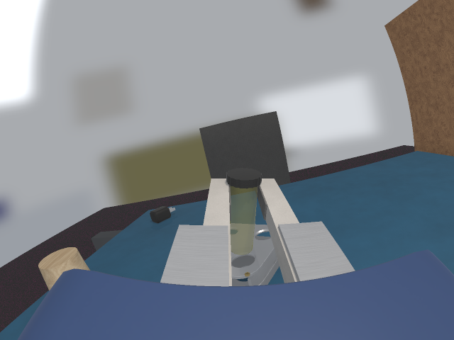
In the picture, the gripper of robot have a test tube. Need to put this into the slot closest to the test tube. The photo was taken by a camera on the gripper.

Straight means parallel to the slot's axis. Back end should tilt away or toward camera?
away
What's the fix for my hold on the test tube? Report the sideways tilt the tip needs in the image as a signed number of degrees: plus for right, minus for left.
12°
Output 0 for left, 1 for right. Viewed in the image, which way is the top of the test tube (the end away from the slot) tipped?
1
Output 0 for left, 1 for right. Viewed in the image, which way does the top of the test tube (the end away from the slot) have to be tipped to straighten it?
0
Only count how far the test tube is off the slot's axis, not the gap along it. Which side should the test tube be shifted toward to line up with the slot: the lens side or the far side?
the far side
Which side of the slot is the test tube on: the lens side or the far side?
the lens side
